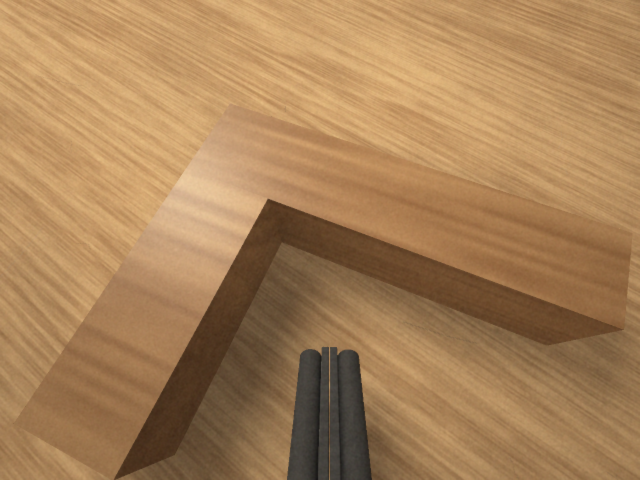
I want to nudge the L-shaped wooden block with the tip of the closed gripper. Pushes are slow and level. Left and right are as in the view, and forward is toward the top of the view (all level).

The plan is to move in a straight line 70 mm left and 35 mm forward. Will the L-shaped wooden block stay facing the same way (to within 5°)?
No

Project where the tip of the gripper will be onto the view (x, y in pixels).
[95, 254]

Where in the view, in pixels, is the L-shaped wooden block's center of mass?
[313, 254]

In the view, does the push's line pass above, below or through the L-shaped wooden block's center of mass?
Below it

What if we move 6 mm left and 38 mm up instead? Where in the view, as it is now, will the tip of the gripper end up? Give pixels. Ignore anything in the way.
[290, 370]
